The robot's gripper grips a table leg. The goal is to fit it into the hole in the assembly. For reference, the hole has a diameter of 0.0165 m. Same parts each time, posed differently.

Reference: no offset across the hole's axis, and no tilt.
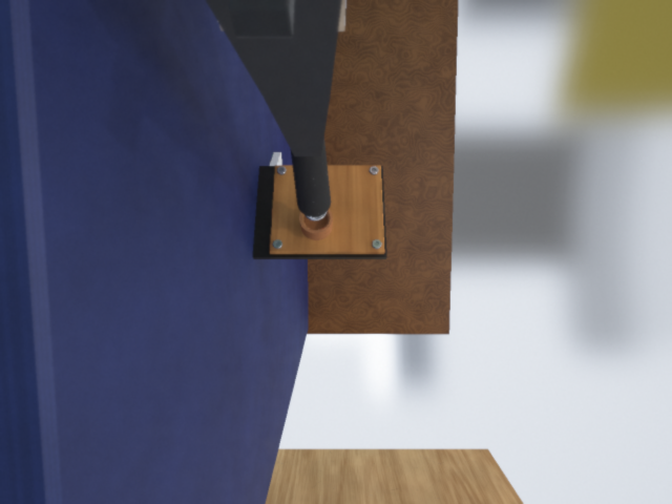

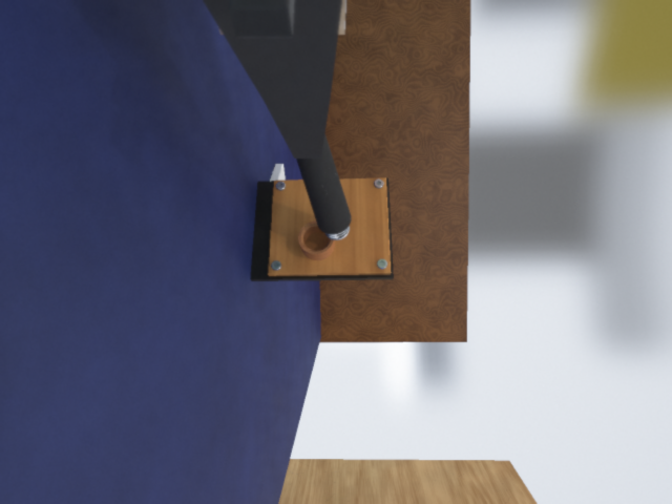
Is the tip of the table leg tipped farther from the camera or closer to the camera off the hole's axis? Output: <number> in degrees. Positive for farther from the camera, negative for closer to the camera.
-11

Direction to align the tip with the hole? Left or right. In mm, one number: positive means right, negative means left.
-13.9

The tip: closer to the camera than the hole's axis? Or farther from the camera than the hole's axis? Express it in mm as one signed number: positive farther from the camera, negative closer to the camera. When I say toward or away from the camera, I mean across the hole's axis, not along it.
1.6
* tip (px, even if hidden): [337, 230]
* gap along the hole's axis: 1.7 mm

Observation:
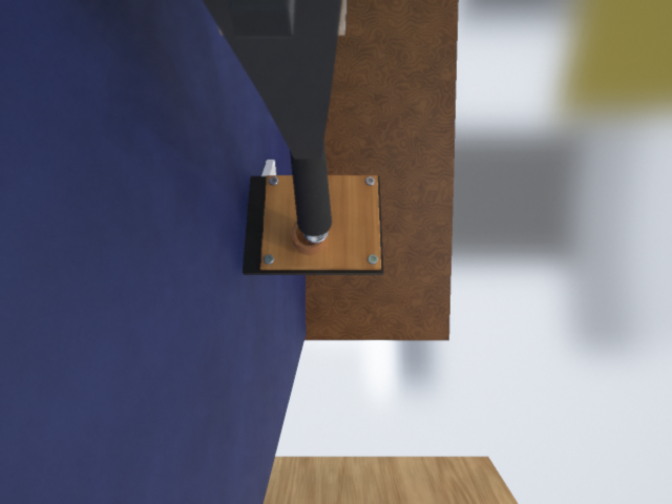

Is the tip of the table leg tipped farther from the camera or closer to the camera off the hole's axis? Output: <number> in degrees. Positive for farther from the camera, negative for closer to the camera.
-10

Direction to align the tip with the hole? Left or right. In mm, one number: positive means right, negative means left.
-4.3

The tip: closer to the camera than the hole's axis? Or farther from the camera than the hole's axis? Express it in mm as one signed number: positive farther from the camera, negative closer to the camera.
-3.0
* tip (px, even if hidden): [315, 232]
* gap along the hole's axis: 4.2 mm

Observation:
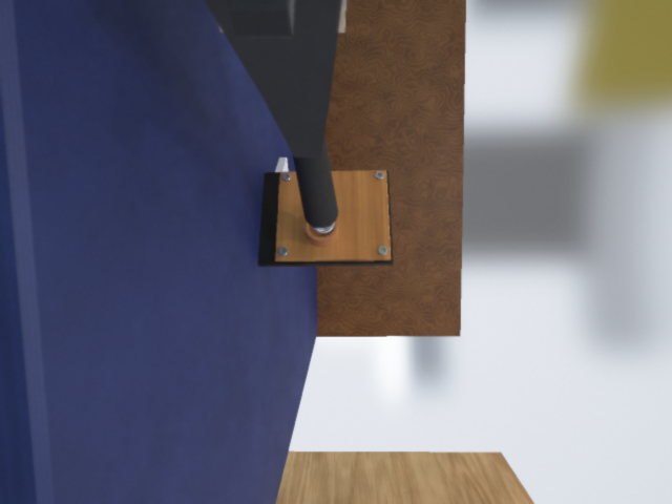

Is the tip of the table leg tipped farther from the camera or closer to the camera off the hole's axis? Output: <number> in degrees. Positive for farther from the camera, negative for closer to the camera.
-6

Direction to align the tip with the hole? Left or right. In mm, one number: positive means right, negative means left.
-1.6

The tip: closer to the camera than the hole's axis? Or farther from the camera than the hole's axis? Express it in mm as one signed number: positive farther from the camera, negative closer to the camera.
-4.3
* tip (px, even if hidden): [323, 222]
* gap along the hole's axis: 11.9 mm
